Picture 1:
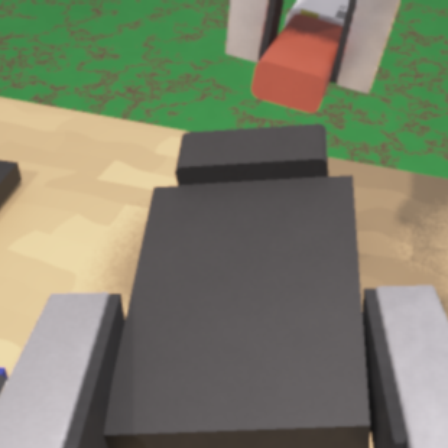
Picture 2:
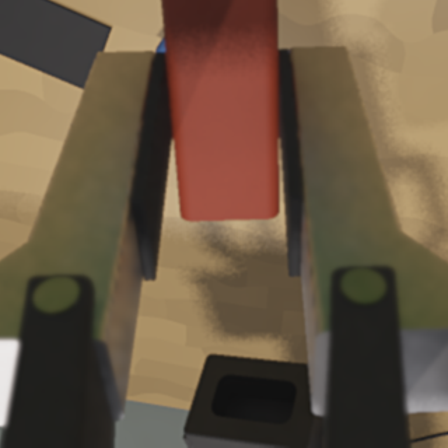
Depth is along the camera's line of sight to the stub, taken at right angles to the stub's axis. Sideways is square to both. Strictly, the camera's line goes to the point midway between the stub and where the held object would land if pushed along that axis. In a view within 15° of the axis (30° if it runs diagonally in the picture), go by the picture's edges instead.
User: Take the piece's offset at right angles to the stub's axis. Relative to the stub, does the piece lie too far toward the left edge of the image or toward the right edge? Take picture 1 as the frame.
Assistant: It lies too far toward the right edge.

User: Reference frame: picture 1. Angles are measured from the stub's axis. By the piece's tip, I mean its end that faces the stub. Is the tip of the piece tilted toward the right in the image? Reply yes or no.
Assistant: no

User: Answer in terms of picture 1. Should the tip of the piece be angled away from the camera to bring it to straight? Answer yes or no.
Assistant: yes

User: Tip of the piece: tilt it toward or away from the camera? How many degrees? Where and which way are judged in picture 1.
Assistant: Away, 8°

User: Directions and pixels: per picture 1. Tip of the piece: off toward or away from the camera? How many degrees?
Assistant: Toward, 8°

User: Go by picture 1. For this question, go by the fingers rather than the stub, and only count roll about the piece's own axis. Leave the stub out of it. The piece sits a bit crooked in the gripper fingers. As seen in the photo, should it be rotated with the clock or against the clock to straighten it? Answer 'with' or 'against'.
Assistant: with

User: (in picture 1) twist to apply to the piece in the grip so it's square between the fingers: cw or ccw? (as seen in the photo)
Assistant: cw

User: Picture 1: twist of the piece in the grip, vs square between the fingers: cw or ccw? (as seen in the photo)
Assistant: ccw

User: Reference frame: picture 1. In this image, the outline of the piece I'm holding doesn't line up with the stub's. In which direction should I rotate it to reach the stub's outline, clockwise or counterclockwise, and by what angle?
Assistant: Clockwise, 16°.

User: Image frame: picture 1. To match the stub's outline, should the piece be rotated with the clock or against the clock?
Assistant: with
